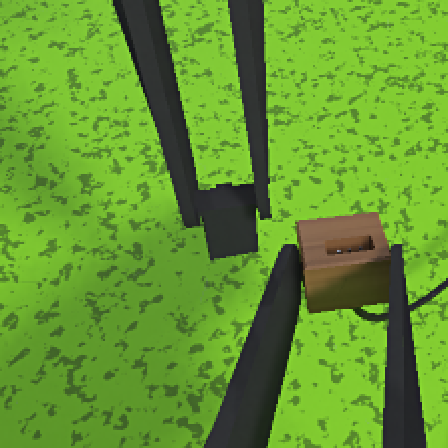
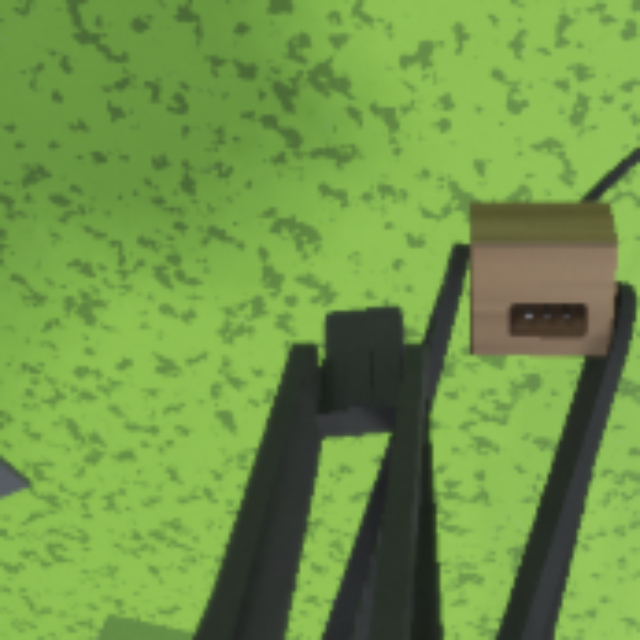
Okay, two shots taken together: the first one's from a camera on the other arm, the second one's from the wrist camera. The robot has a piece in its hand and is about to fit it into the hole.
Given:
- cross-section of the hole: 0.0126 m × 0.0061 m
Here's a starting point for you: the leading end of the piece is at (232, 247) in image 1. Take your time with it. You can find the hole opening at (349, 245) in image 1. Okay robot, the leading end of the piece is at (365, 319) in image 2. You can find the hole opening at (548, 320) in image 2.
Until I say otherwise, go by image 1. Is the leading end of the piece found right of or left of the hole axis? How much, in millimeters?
29 mm left

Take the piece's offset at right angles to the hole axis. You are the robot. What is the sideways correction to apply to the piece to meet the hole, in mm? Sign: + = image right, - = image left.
+29 mm

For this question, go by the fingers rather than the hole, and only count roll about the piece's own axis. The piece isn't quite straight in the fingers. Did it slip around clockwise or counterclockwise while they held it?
It slipped around counterclockwise, 6 degrees.

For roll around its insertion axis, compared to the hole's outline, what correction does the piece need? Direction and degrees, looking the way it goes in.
Clockwise 6°

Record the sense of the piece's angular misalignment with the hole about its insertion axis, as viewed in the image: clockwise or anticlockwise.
anticlockwise

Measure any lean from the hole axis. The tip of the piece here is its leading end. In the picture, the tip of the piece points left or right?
left

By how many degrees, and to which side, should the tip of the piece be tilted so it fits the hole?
4° to the right

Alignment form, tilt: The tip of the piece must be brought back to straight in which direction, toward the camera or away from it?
The tip must be brought back 18° toward the camera.

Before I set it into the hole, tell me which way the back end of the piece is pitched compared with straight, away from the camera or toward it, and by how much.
Toward the camera by 18°
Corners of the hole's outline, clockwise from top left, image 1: (323, 240), (371, 235), (375, 249), (326, 255)
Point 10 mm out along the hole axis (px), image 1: (348, 214)
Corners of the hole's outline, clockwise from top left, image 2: (509, 303), (589, 304), (587, 337), (508, 337)
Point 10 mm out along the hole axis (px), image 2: (551, 352)
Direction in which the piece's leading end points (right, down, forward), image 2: [-0.03, -0.77, 0.63]
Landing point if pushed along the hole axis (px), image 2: (366, 311)
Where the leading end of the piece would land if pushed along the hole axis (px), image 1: (234, 255)
